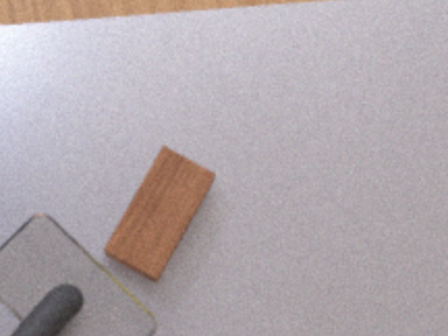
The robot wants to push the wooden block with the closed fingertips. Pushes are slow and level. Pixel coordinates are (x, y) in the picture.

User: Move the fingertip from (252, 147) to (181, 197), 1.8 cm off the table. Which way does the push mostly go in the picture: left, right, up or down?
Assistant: left

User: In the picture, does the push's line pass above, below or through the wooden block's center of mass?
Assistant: Through it

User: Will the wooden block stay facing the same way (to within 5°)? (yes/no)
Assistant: yes
